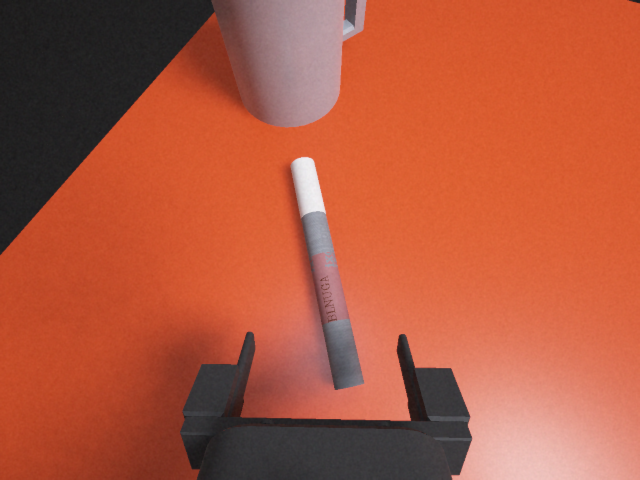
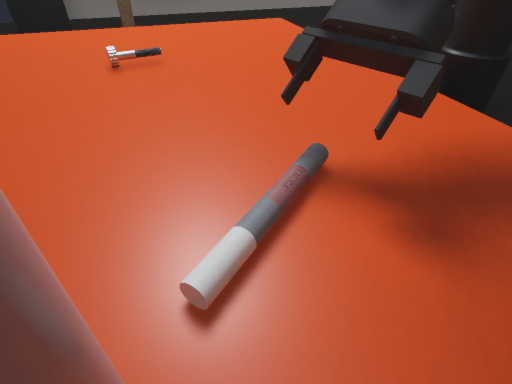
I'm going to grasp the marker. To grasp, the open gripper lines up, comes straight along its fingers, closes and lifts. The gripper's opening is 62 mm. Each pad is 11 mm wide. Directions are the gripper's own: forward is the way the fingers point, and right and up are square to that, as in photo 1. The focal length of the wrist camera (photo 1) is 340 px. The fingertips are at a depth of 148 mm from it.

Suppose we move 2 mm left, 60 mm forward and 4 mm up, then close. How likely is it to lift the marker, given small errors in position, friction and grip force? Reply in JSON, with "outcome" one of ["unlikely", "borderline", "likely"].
{"outcome": "borderline"}

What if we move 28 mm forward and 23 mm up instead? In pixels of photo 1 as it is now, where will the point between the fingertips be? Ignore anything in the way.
(326, 262)

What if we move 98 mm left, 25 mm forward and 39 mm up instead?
(110, 232)

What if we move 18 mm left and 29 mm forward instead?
(291, 298)

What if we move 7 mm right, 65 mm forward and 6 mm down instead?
(338, 270)
